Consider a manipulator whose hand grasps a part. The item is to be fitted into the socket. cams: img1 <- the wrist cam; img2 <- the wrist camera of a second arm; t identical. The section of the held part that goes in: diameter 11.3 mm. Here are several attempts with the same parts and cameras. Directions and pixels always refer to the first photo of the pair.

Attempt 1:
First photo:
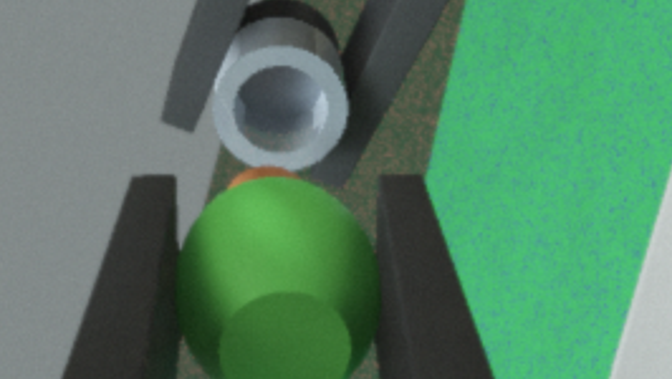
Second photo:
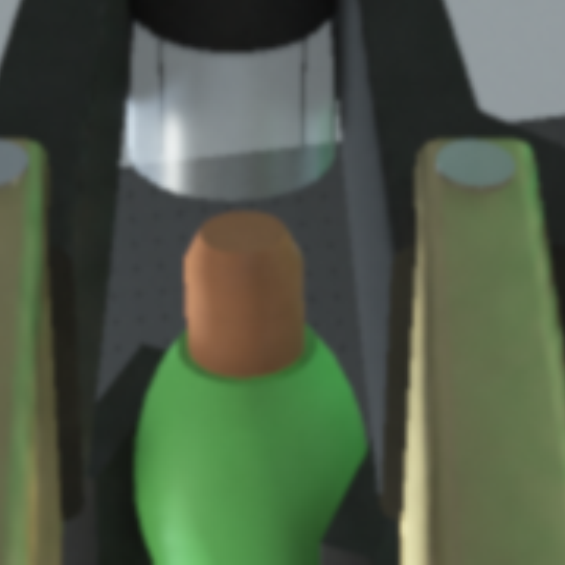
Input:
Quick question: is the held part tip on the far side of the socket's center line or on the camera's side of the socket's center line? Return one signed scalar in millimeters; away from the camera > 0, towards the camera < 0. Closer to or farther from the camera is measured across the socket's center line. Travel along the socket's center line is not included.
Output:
7
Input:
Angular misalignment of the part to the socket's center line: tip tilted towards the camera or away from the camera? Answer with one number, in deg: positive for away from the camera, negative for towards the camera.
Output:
2
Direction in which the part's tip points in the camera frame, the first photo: [-0.05, -0.34, 0.94]

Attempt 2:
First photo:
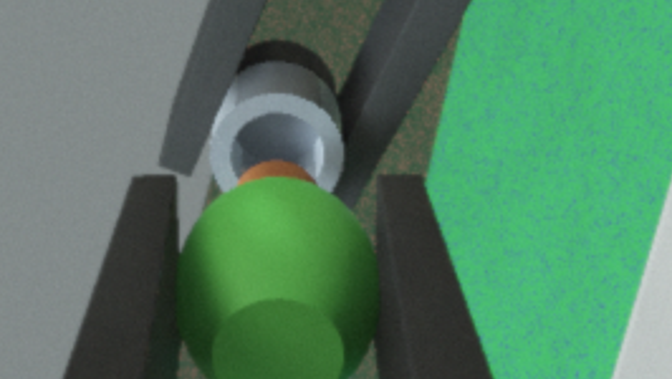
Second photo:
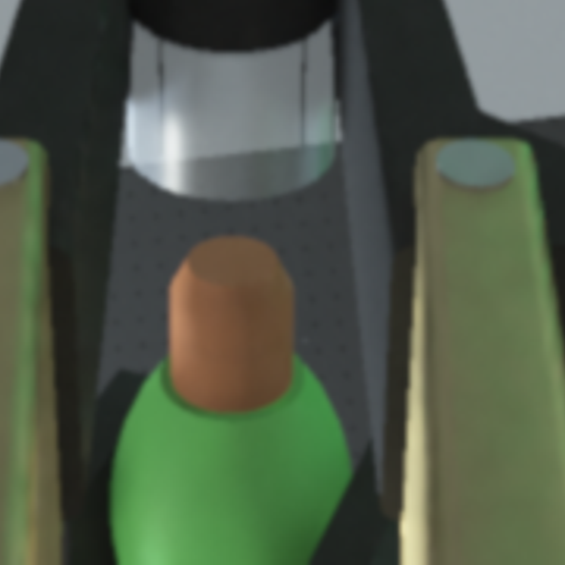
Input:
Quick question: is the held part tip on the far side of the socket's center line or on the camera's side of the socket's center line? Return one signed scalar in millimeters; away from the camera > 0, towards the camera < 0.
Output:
0
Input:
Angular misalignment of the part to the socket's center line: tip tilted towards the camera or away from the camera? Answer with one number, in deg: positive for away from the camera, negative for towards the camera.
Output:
0
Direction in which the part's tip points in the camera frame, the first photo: [0.00, -0.38, 0.93]
